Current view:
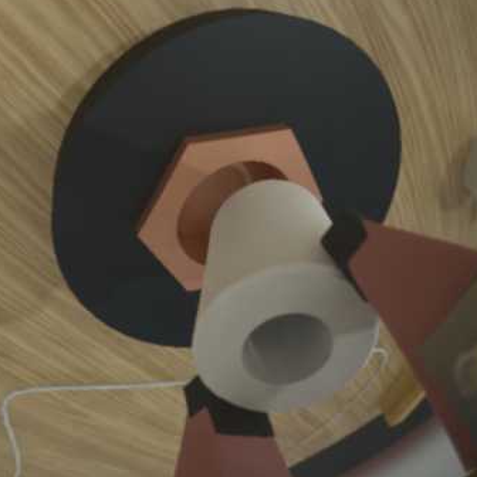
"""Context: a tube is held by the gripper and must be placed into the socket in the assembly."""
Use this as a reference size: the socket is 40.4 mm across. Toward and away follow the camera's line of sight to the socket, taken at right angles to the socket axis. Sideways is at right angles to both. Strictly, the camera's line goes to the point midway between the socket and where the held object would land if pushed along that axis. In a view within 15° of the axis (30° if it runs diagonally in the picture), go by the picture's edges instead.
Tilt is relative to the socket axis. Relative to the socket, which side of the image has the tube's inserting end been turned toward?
Right
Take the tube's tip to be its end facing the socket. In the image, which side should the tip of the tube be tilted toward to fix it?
Left
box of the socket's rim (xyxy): [177, 160, 293, 267]
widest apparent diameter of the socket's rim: 127 px
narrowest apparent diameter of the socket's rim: 94 px
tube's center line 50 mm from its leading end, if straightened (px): [349, 363]
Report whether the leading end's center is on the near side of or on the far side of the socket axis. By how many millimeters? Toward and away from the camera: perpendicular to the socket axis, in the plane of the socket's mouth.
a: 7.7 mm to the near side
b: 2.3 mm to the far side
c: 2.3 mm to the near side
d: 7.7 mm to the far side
d
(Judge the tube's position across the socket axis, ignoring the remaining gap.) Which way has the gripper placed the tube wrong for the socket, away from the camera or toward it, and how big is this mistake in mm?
Away from the camera, 7.7 mm.
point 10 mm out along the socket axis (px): [249, 236]
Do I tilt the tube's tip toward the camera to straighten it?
Yes.
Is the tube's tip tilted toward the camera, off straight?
No.
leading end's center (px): [269, 238]
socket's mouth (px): [237, 218]
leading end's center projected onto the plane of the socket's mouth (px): [259, 224]
